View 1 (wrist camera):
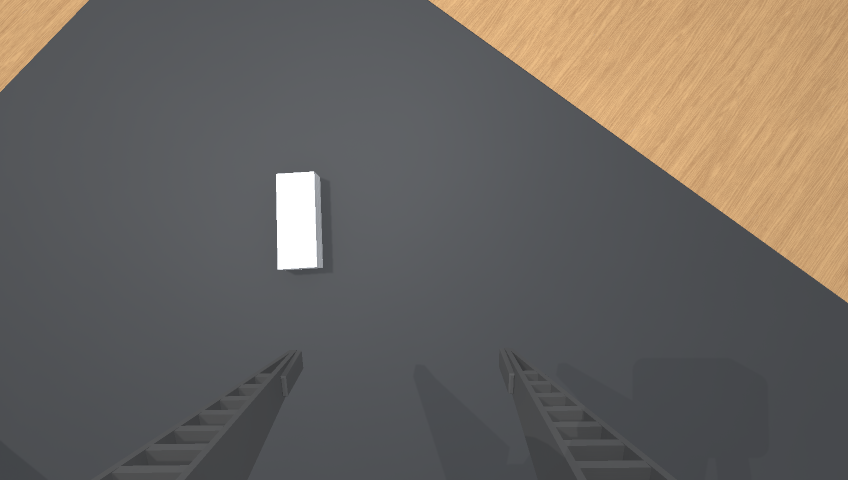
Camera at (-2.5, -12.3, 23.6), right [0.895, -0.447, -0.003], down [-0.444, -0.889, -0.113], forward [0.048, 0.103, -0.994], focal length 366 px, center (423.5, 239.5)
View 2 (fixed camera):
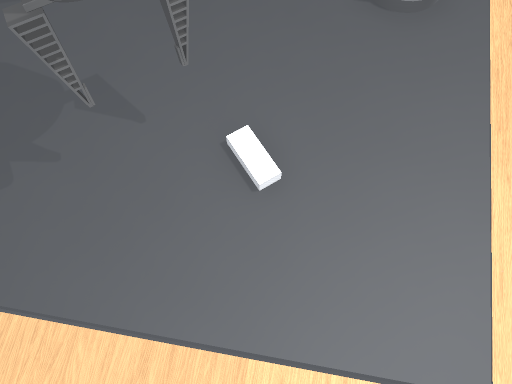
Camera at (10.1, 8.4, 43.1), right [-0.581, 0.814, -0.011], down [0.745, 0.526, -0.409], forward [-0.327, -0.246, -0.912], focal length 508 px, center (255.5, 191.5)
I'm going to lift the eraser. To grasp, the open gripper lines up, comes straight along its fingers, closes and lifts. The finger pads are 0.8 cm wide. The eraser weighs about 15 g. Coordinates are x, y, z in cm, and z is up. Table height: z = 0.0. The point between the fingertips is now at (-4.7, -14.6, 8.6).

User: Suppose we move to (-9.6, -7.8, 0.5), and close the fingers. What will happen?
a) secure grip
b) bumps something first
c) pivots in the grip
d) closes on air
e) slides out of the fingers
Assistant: a

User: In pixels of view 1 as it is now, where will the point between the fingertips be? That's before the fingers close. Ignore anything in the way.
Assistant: (291, 267)
